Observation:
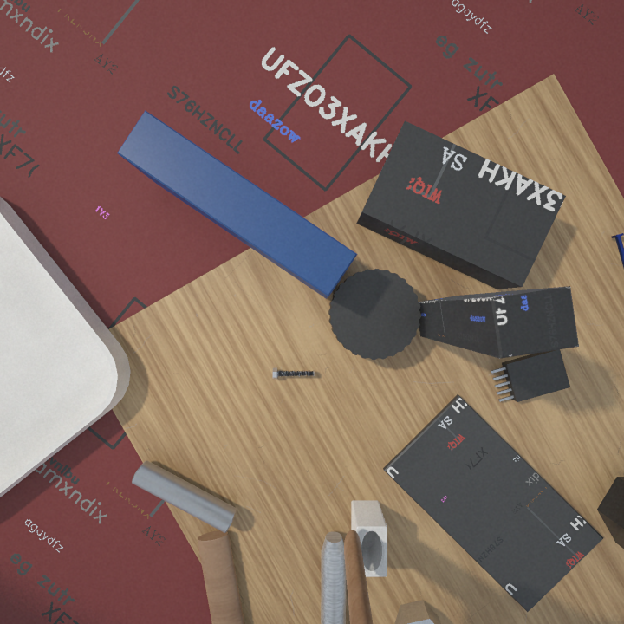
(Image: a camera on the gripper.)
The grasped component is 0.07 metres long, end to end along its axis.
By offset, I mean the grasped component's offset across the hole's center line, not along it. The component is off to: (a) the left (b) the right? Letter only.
a
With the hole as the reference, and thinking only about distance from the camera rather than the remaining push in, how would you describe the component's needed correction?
Further from the camera
